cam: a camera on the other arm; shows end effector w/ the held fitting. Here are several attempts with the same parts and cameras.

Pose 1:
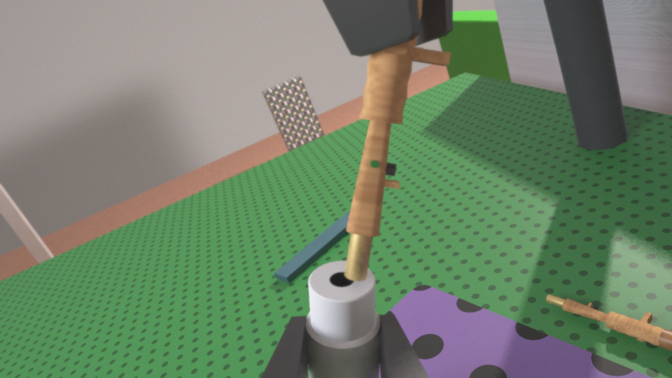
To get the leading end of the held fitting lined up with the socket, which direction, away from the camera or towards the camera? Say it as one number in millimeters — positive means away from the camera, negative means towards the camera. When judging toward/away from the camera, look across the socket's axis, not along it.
0.6
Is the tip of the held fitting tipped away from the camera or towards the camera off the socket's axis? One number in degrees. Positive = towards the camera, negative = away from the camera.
15
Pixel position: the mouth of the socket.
[341, 279]

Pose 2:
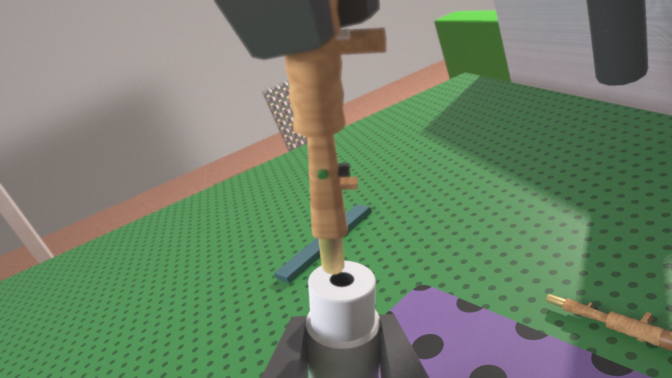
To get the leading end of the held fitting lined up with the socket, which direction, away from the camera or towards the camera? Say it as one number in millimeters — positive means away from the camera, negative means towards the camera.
2.8
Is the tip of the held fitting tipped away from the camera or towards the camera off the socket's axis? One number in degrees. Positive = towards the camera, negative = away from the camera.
-11
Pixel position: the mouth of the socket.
[341, 279]

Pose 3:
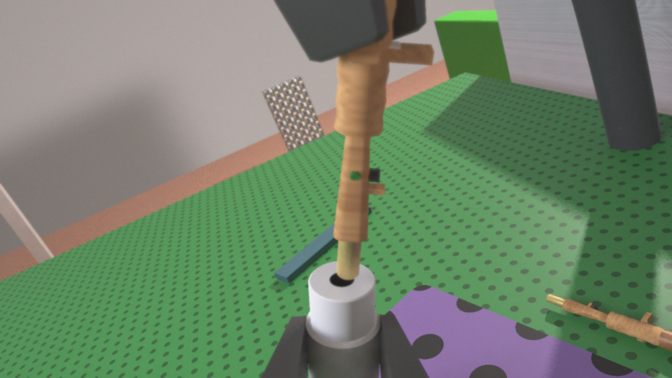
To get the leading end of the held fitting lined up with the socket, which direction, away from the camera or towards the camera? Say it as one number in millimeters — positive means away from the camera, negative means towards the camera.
0.6
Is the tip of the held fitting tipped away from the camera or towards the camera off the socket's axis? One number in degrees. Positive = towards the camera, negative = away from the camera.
-5
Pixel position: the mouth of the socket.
[341, 279]

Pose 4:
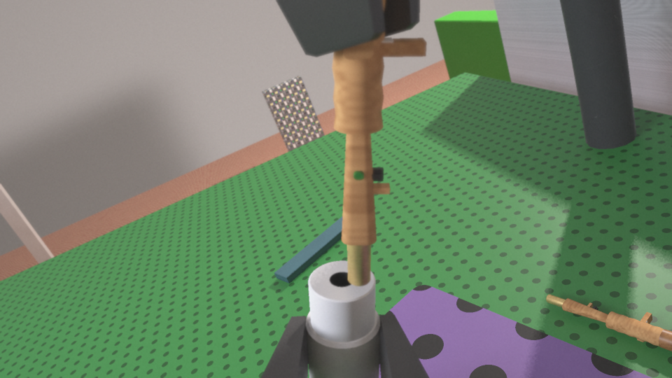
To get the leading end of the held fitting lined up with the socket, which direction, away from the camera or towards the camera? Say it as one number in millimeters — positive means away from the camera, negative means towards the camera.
3.5
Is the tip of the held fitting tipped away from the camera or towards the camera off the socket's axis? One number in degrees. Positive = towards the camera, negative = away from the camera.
0
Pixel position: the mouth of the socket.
[341, 279]

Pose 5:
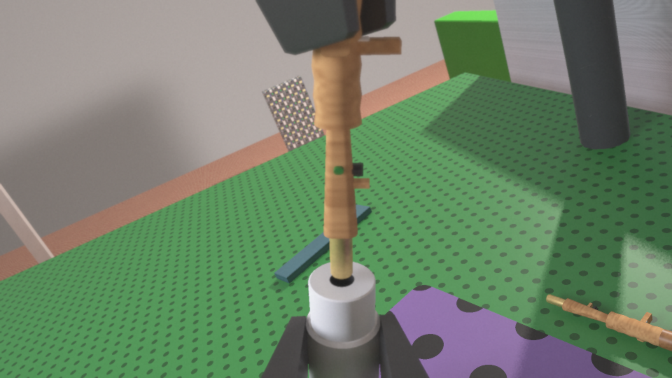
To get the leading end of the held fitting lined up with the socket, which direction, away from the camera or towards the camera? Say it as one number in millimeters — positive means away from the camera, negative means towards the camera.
0.0
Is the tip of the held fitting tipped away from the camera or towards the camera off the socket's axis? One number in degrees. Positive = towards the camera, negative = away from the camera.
0
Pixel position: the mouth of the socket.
[341, 279]

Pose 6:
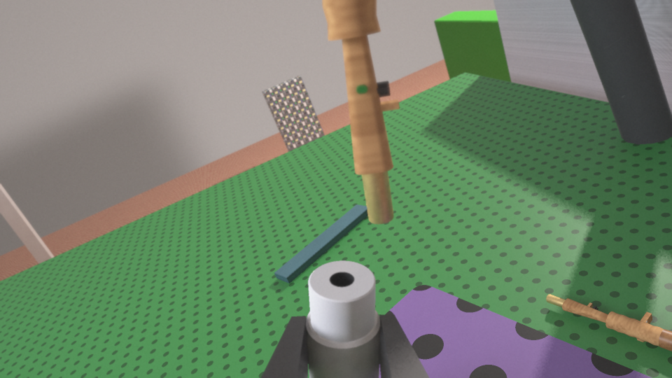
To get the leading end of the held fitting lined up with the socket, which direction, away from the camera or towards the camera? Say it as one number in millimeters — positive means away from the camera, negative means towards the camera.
6.6
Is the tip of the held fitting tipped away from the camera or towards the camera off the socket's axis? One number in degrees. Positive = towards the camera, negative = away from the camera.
5
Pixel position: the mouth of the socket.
[341, 279]
